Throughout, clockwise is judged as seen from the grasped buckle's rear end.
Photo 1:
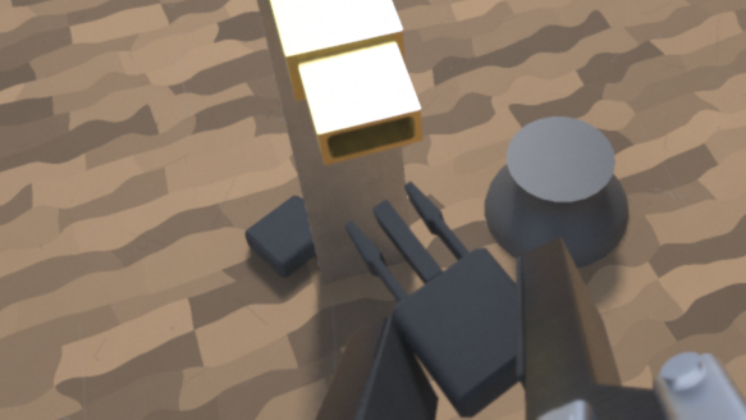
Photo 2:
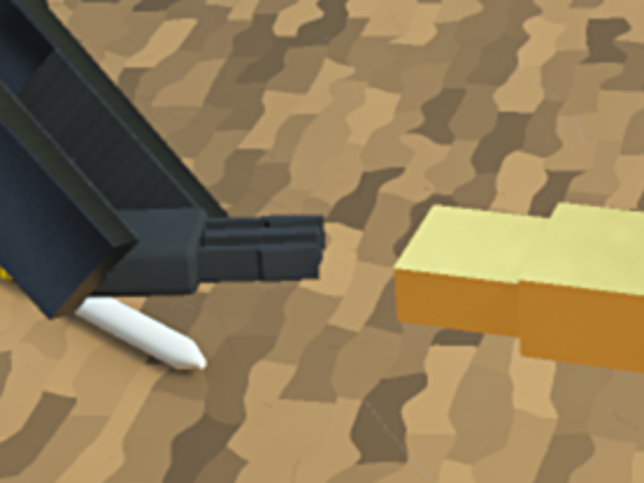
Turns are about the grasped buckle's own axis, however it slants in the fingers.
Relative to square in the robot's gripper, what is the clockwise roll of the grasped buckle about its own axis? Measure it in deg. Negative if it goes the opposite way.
14

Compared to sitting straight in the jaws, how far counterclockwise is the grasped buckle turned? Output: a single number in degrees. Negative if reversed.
-14
